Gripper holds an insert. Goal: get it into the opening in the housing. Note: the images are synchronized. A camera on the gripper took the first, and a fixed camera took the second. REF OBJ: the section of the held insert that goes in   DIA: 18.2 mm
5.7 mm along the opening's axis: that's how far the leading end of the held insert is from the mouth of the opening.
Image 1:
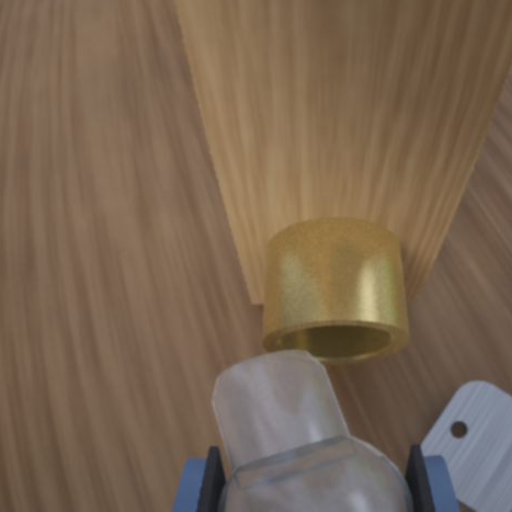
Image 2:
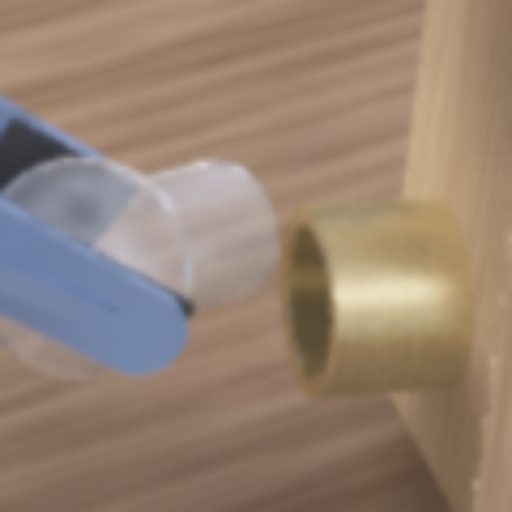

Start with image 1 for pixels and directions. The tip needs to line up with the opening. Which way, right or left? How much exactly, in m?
right, 0.0117 m

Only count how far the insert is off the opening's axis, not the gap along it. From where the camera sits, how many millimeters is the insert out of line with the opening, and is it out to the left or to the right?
11.7 mm, to the left

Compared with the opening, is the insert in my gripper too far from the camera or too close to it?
It's too close to the camera.

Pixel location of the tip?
(263, 369)

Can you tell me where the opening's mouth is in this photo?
(335, 345)

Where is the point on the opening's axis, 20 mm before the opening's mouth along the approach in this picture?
(338, 461)

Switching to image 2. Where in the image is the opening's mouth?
(308, 302)

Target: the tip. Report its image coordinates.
(244, 223)

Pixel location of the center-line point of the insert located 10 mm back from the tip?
(180, 241)

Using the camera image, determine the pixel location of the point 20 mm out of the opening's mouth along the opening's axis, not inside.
(157, 313)

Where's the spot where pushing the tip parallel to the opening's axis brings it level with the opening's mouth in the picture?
(286, 220)

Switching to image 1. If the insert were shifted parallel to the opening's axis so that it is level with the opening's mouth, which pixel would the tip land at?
(264, 335)
